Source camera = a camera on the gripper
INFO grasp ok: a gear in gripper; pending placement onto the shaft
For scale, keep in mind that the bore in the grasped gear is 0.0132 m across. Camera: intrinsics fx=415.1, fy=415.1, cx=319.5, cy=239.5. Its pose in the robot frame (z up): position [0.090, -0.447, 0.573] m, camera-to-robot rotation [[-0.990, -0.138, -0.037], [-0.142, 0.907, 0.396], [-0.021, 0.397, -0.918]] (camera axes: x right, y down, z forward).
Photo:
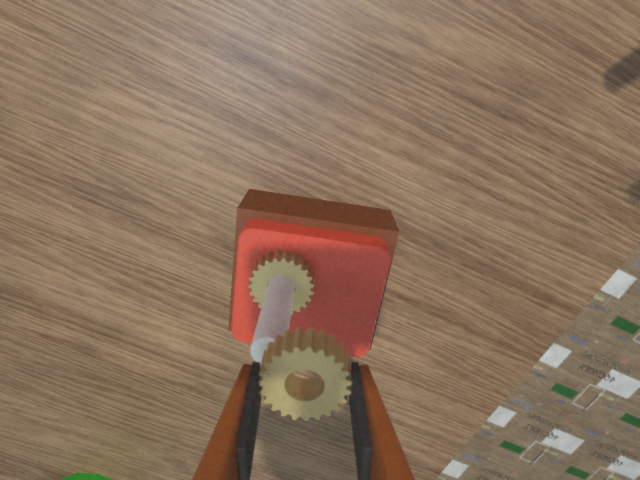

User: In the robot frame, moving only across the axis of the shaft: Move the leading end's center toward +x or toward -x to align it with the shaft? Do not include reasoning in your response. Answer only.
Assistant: +x
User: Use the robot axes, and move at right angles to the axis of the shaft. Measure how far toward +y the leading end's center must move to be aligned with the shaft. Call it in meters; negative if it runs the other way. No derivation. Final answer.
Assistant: 0.002
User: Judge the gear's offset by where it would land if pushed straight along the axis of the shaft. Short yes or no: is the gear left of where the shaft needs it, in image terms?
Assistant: No
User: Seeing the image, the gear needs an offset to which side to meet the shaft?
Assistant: The left
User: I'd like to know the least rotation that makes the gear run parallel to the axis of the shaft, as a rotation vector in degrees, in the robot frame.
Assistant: [0, 0, 0]
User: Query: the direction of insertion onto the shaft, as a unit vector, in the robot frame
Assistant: [0.00, 0.00, -1.00]
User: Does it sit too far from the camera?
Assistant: No.
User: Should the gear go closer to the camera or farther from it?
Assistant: Farther
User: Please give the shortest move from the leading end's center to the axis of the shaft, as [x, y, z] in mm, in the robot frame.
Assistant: [14.2, 2.2, 0.0]
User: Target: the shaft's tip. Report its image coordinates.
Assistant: [267, 351]
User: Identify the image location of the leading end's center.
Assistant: [306, 363]
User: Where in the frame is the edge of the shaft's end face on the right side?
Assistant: [284, 354]
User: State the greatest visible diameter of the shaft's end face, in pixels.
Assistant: 35
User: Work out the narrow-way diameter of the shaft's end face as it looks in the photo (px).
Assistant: 28
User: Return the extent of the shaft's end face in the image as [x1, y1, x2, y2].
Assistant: [250, 337, 285, 365]
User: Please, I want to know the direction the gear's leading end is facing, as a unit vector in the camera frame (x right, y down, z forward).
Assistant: [0.02, -0.39, 0.92]
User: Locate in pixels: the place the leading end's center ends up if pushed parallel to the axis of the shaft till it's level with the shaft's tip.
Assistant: [307, 352]
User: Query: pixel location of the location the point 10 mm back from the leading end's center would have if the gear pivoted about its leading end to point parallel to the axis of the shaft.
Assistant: [304, 384]
